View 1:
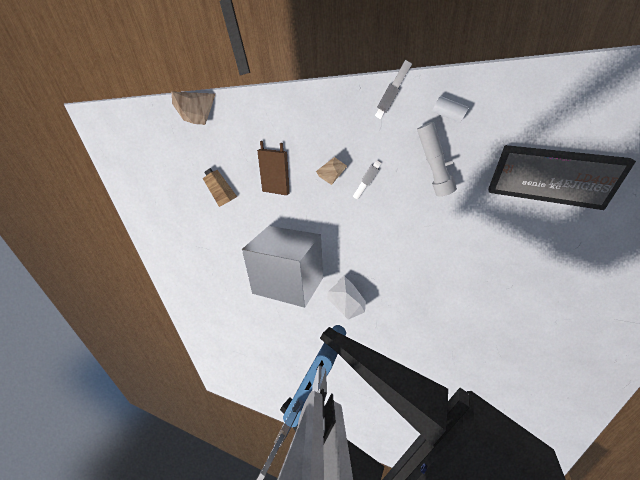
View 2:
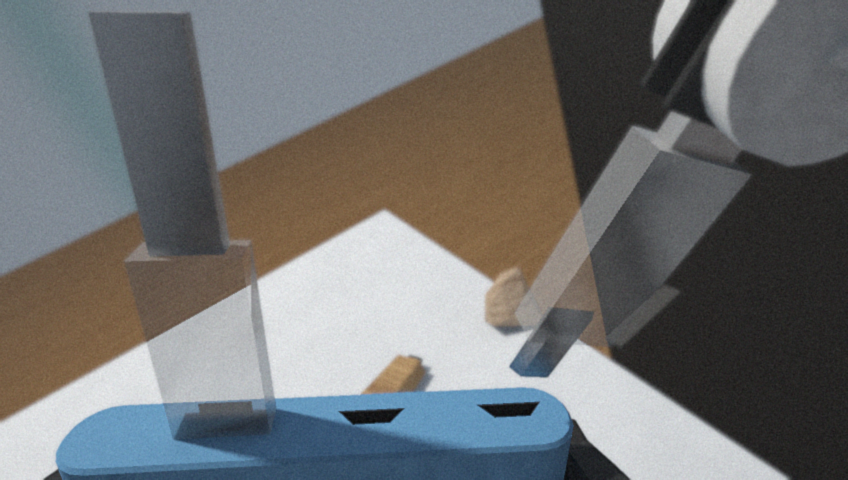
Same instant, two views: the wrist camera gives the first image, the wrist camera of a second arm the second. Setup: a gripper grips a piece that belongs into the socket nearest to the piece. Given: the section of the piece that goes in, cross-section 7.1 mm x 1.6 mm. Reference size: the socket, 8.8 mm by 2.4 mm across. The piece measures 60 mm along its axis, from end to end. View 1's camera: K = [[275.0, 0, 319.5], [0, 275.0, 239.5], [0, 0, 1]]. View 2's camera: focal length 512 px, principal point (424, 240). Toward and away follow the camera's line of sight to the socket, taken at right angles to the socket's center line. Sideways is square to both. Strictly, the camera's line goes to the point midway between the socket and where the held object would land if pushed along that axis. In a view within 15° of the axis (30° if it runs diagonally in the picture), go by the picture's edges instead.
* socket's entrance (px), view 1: (320, 365)
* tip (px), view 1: (319, 370)
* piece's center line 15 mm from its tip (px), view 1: (319, 382)
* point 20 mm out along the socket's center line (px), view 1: (310, 387)
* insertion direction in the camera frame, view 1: [0.31, -0.19, 0.93]
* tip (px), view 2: (531, 373)
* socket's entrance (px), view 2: (510, 409)
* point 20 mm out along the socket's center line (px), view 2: (524, 288)
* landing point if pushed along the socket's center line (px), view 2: (527, 410)
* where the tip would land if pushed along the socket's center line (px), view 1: (322, 363)

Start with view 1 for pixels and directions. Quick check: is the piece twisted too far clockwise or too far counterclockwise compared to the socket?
counterclockwise

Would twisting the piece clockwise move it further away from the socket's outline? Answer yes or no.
No

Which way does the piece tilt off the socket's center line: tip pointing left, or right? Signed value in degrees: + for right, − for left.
-12

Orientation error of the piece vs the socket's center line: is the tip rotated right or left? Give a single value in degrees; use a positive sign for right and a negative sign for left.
-12

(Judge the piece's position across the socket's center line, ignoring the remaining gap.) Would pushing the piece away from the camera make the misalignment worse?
No

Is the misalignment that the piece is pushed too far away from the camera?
No

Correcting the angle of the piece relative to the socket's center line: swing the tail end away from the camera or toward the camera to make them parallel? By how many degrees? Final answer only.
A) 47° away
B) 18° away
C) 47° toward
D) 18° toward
B

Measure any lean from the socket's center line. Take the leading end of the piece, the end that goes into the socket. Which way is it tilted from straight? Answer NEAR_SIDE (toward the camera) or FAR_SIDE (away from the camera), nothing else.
FAR_SIDE
